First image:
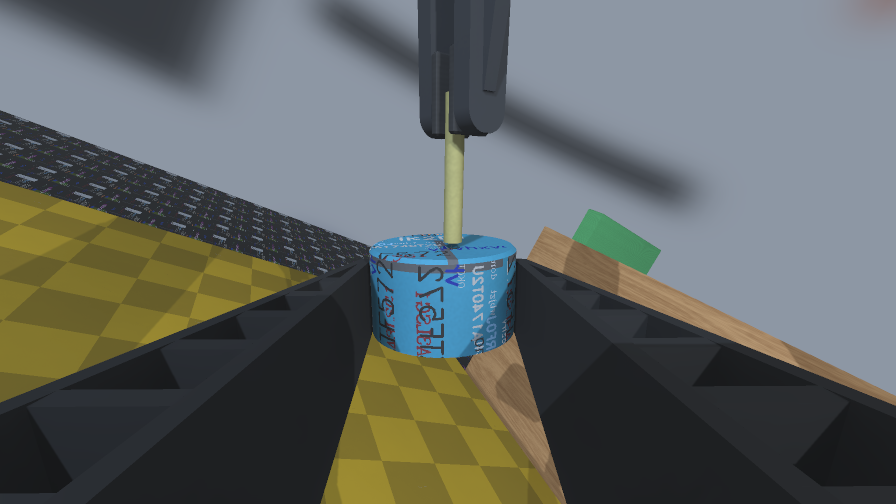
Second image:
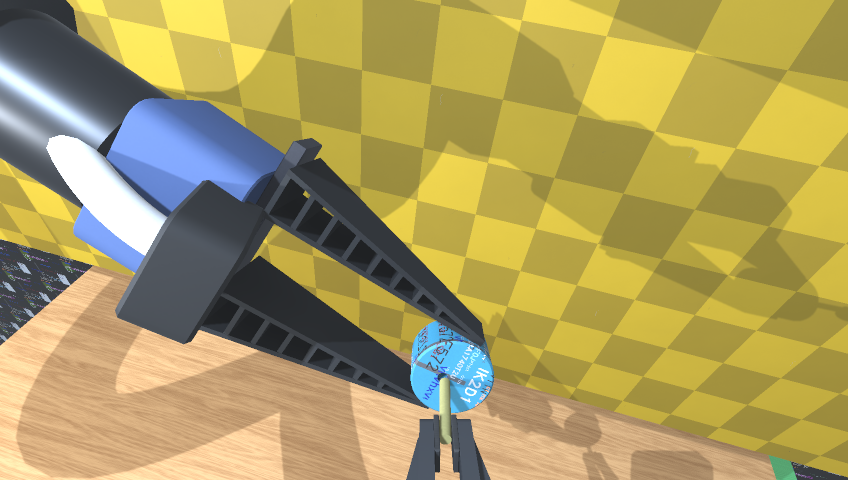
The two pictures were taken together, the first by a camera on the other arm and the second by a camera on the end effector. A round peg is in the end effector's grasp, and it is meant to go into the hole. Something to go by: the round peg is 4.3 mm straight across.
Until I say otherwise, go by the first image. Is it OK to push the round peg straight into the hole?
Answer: Not yet. Move the round peg 0.6 mm left and 1.5 mm toward the camera. Then slide it straight in.
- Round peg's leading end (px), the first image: (452,241)
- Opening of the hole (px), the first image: (450,247)
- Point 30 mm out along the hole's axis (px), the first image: (449,111)
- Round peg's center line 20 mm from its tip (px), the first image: (454,154)
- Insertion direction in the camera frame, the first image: [0.01, 0.98, 0.20]
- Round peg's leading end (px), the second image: (444,382)
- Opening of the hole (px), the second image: (442,377)
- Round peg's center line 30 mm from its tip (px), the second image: (445,433)
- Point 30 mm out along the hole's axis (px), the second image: (446,428)
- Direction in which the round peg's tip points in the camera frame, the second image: [0.04, -0.30, 0.95]
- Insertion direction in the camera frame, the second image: [0.00, -0.30, 0.95]
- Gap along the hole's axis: 1.1 mm
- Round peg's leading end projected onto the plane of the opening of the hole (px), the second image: (444,380)
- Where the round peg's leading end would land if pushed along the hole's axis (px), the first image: (452,246)
